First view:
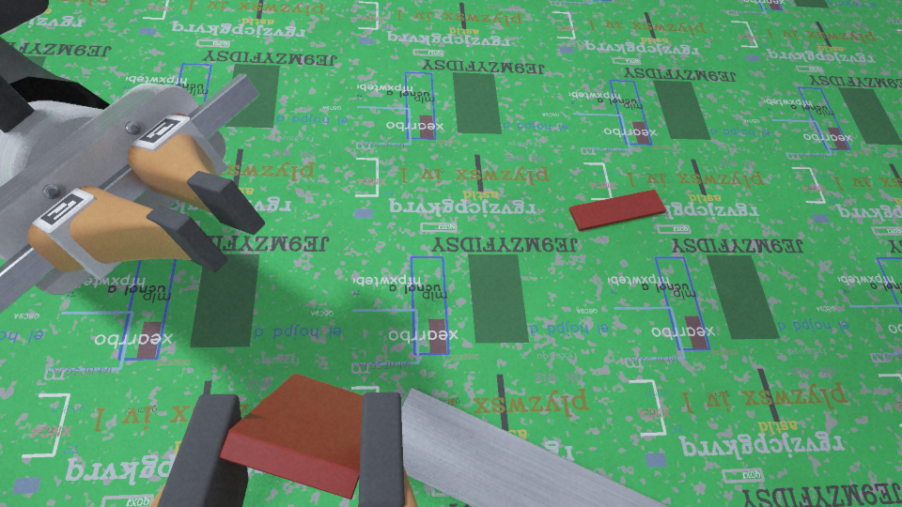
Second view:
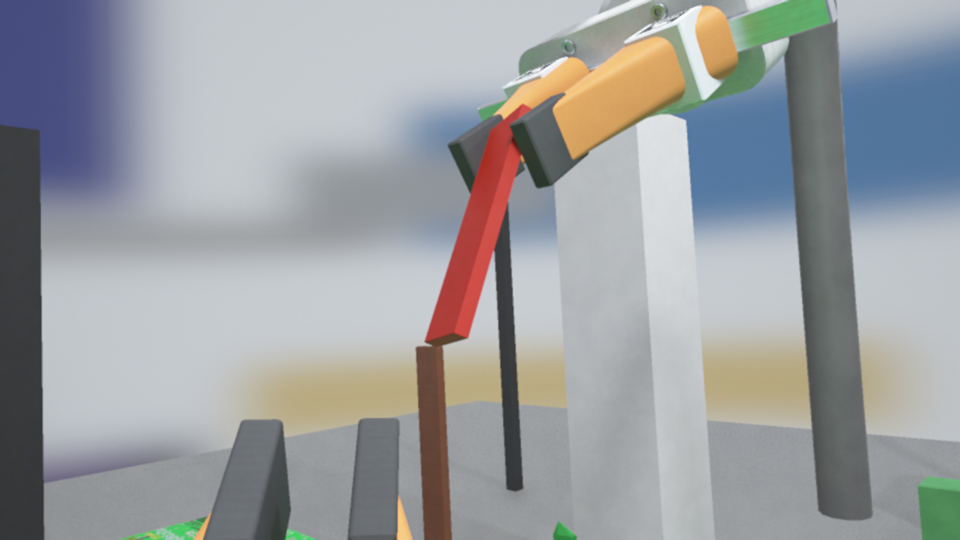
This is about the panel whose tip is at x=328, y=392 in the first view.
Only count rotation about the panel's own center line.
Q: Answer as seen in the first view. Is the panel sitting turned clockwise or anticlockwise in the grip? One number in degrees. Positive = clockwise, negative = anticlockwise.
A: +19
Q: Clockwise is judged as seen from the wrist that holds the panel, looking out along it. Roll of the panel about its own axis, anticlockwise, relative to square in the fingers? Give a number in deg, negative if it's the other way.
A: -19
